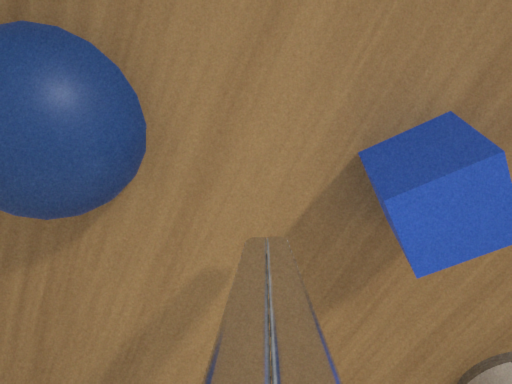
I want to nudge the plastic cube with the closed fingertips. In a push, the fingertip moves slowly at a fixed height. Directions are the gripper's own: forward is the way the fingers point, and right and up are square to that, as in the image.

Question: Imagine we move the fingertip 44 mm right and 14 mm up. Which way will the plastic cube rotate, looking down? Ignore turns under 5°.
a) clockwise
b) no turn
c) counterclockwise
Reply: b
